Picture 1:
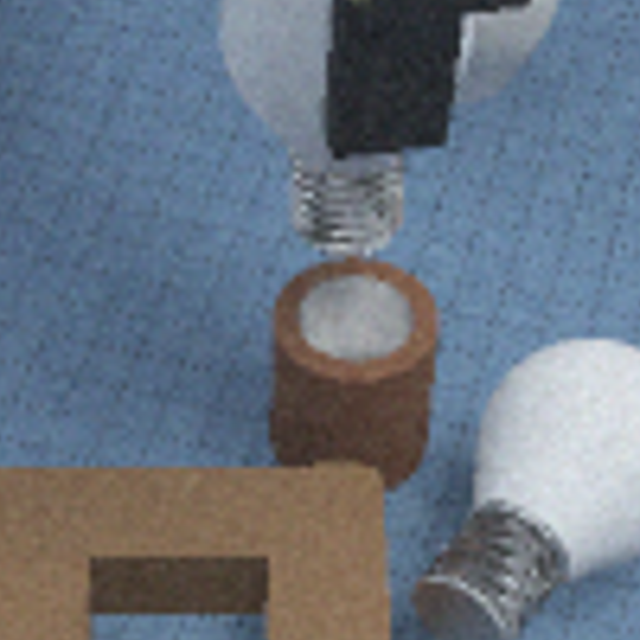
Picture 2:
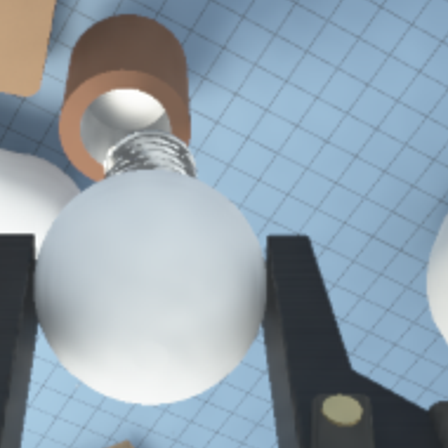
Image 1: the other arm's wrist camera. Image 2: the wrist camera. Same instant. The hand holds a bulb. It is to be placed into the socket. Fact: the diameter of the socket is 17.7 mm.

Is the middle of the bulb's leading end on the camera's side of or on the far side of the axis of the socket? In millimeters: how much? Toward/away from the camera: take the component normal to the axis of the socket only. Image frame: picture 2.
camera's side, 0.8 mm

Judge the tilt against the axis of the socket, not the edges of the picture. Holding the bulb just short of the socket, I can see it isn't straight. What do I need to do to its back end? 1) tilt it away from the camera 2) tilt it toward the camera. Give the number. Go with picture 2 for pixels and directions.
1

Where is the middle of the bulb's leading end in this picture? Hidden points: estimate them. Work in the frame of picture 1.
[347, 219]

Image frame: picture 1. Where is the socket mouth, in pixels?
[355, 317]

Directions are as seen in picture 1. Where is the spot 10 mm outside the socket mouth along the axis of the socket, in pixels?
[358, 272]

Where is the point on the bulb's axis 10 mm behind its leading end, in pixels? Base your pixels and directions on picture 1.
[347, 170]

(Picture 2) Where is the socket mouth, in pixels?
[125, 130]

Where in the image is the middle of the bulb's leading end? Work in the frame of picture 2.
[150, 169]

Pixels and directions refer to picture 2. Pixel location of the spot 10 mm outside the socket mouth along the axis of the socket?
[124, 155]

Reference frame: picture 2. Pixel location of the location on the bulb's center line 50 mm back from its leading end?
[150, 334]

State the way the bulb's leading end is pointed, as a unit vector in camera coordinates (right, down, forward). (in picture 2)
[0.00, -0.50, 0.87]

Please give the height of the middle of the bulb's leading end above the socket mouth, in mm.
16.5 mm

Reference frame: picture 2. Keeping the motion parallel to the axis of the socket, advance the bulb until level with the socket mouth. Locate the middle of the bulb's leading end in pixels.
[150, 127]

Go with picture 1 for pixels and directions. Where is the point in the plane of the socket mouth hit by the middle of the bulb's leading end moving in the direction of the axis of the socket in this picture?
[343, 294]

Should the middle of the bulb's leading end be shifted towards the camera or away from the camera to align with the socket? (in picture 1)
towards
